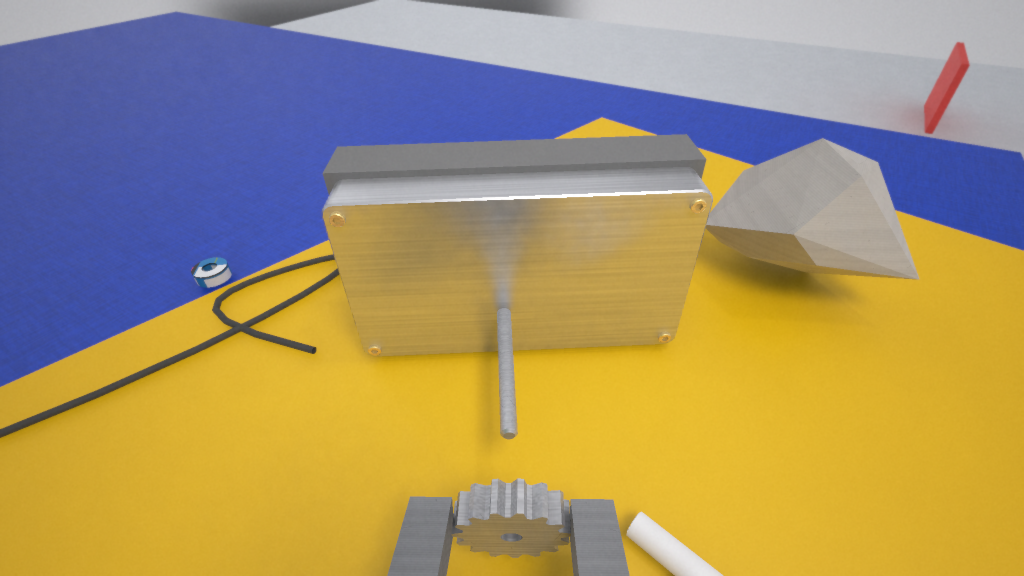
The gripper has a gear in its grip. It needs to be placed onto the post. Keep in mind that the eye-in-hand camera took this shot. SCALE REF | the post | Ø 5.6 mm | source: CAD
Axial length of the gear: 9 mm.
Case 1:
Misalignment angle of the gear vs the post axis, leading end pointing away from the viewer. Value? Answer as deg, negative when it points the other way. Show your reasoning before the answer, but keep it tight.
Leading end at x=512, y=504
10 mm back along its center line: x=511, y=541
If it were straight, that would be at x=513, y=540
The difference has a component of 1.0 px away from the viewer
At about 1.61 px/mm, that's 1.0 / 1.61 = 0.6 mm
Its back end leans asin(0.6 / 10) = 3° that way, so its leading end points toward the viewer
=> -3

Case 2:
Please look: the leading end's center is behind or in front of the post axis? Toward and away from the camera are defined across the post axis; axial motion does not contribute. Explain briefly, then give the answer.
Leading end at x=512, y=504, post at x=509, y=435
Gap along the axis ≈ 20.3 mm
Pushed straight on, it lands at x=509, y=442
Its miss has a component of 6.4 px away from the viewer
Scale that way ≈ 1.8 px/mm
Offset = 6.4 / 1.8 = 3.6 mm
=> Behind

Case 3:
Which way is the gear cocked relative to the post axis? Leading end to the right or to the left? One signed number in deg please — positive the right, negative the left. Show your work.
Leading end at x=512, y=504
10 mm back along its center line: x=511, y=541
If it were straight, that would be at x=513, y=540
The difference has a component of 2.4 px to the left
At about 3.67 px/mm, that's 2.4 / 3.67 = 0.7 mm
Its back end leans asin(0.7 / 10) = 4° that way, so its leading end points to the right
=> +4
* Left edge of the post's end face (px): x=503, y=436
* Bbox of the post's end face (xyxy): [503, 432, 515, 439]
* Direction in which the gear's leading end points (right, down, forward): [0.02, -0.69, 0.72]
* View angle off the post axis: 57 degrees
